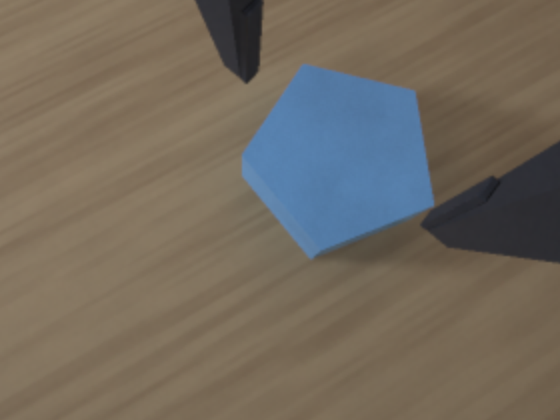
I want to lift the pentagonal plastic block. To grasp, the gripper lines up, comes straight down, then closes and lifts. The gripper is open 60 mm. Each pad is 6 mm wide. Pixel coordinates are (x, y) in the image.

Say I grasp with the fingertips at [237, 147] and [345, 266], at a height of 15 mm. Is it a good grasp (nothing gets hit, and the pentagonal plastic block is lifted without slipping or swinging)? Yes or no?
Yes
